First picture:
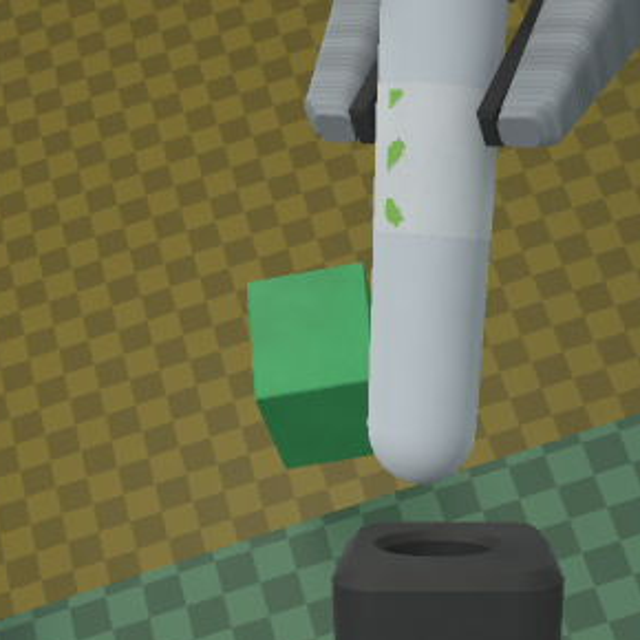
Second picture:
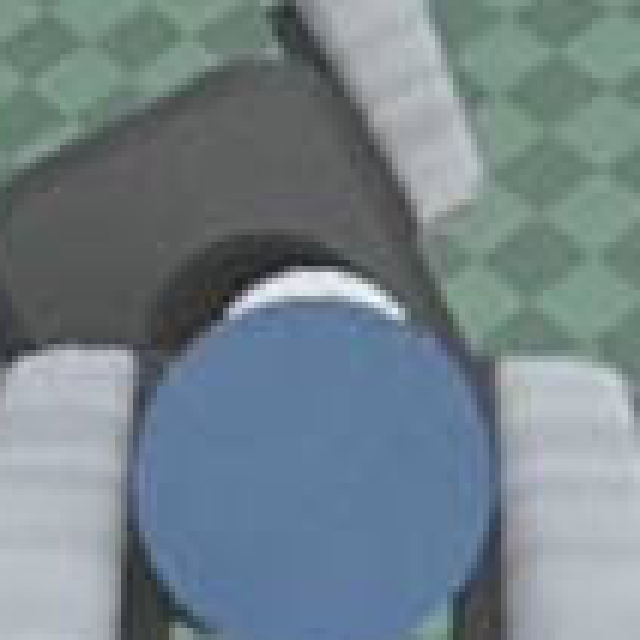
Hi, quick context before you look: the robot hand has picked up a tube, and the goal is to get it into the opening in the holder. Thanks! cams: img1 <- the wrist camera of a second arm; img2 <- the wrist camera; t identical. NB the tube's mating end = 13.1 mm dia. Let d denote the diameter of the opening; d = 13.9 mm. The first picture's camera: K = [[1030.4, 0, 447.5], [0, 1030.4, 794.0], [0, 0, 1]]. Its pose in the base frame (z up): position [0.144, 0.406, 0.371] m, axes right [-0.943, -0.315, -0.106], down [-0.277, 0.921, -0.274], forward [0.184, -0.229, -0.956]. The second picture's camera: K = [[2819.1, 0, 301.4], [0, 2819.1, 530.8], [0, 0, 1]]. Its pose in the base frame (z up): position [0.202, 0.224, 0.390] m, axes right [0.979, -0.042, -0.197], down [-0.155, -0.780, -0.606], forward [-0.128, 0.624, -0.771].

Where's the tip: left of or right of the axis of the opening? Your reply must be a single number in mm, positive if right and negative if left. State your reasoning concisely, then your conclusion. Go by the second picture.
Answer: Tip at (315, 369), opening at (266, 355)
Gap along the axis ≈ 7.1 mm
Pushed straight in, it lands at (307, 359)
Its miss has a component of 41.1 px right
Scale that way ≈ 15.27 px/mm
Offset = 41.1 / 15.27 = 2.7 mm
Answer: 2.7
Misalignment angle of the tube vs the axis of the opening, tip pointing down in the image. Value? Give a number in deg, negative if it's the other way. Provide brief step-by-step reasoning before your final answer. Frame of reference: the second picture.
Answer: Tip at (315, 369)
50 mm back along its center line: (313, 469)
If it were straight, that would be at (397, 472)
The difference has a component of 3.3 px up in the image
At about 21.85 px/mm, that's 3.3 / 21.85 = 0.2 mm
Its back end leans asin(0.2 / 50) = 0° that way
Answer: 0
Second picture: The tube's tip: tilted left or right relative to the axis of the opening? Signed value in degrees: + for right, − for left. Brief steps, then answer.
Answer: Tip at (315, 369)
50 mm back along its center line: (313, 469)
If it were straight, that would be at (397, 472)
The difference has a component of 83.7 px left
At about 21.95 px/mm, that's 83.7 / 21.95 = 3.8 mm
Its back end leans asin(3.8 / 50) = 4° that way, so its tip points right
Answer: 4
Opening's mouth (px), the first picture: (437, 542)
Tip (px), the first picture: (419, 482)
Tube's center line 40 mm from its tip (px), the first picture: (439, 96)
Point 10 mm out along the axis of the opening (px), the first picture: (437, 459)
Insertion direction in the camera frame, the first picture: [0.00, 0.90, 0.43]
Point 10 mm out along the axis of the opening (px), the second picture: (275, 369)
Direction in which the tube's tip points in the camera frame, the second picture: [0.01, -0.15, 0.99]
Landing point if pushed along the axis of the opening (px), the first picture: (419, 540)
